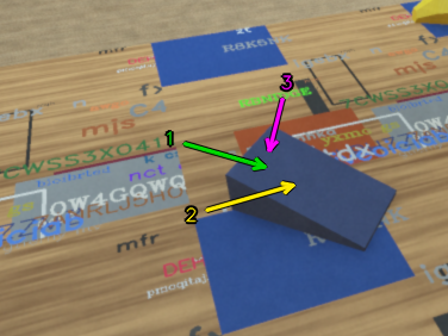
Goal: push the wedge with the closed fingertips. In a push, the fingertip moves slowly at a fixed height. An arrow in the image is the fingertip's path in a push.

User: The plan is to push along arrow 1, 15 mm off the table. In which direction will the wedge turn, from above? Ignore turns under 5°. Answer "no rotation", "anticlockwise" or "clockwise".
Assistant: no rotation
